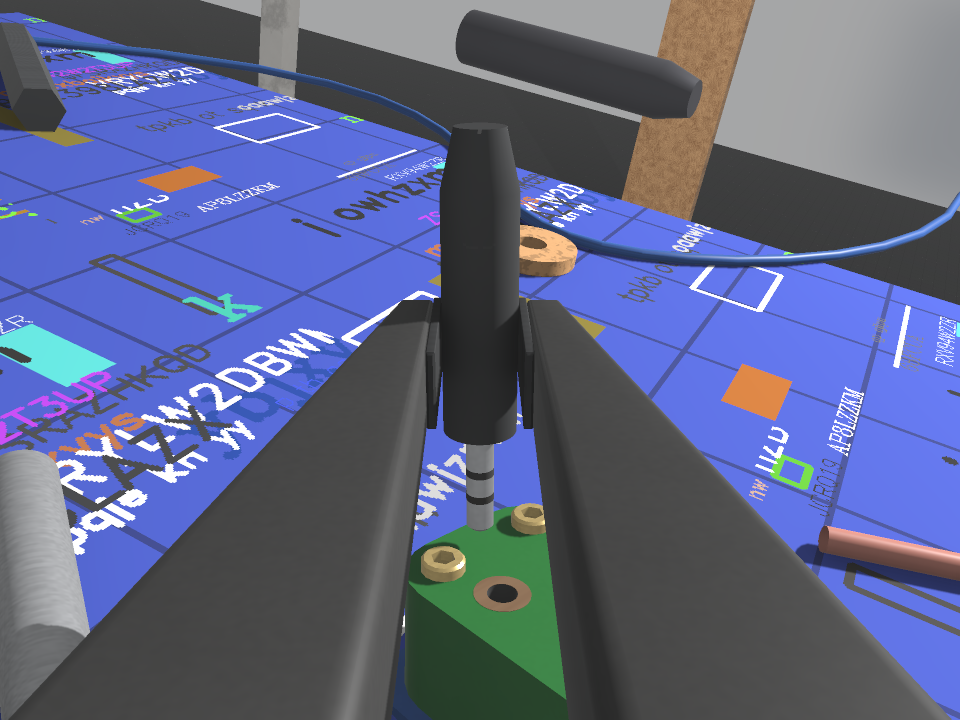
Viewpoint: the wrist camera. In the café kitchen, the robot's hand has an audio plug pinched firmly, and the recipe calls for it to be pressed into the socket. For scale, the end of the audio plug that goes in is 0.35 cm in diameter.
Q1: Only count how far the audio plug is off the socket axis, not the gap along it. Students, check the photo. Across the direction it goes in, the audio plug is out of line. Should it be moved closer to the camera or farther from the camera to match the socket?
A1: Closer
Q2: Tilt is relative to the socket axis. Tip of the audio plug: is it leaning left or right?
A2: Right.
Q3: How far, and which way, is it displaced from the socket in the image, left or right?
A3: 3.2 mm left
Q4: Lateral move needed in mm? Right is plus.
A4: 3.2 mm
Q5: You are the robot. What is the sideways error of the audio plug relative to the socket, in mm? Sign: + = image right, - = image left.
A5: -3.2 mm
